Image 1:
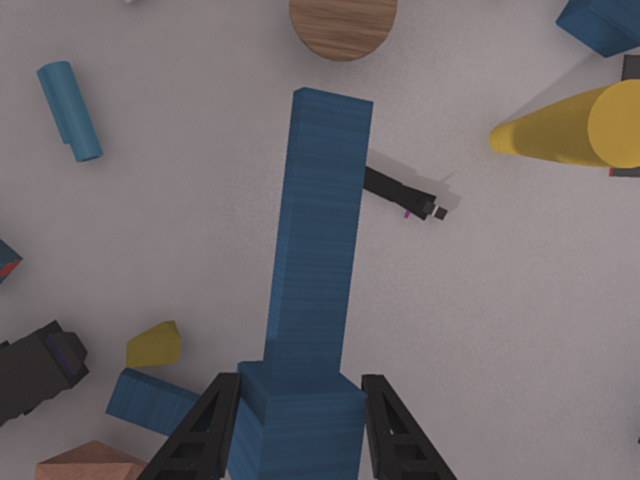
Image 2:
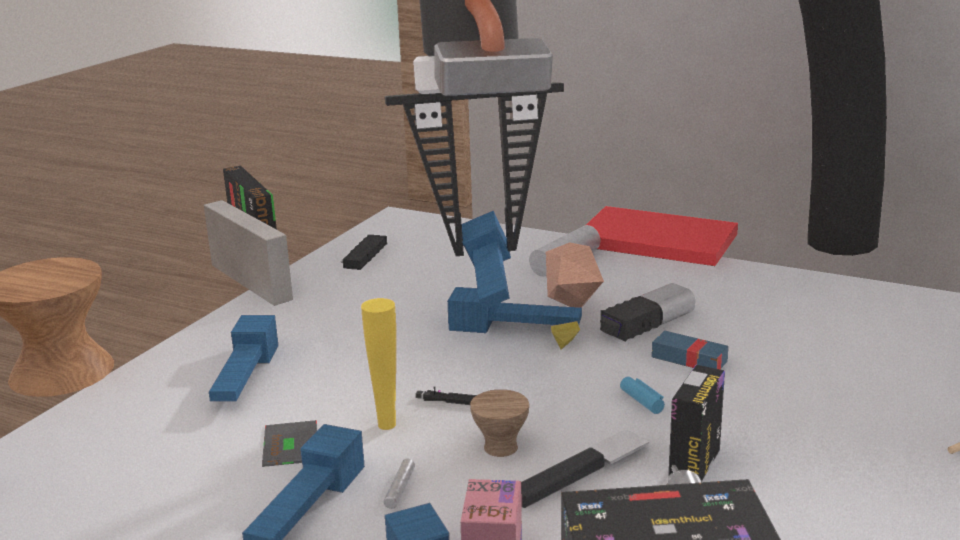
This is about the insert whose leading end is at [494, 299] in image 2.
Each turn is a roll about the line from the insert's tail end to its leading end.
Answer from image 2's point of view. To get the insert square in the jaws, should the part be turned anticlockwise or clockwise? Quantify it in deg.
Clockwise, 22°
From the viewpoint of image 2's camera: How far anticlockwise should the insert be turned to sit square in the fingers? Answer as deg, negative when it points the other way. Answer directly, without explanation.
-22
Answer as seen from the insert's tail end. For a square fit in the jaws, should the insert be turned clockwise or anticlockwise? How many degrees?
Anticlockwise, 22°
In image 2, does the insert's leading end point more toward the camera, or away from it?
Toward
